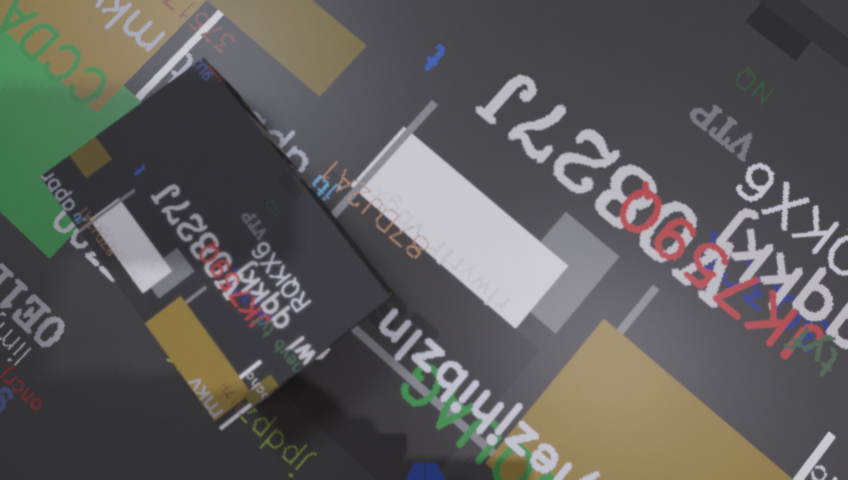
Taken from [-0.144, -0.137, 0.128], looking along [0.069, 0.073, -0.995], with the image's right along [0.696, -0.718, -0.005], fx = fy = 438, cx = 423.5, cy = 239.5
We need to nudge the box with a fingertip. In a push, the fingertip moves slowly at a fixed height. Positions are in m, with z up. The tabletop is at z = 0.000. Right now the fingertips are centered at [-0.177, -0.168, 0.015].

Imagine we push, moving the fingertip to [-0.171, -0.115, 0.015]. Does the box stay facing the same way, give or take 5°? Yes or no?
Yes

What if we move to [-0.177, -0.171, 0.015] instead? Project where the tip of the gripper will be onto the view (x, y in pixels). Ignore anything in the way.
[433, 477]

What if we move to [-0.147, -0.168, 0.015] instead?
[508, 379]

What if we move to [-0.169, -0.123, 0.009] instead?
[324, 316]

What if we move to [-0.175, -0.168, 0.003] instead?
[428, 445]
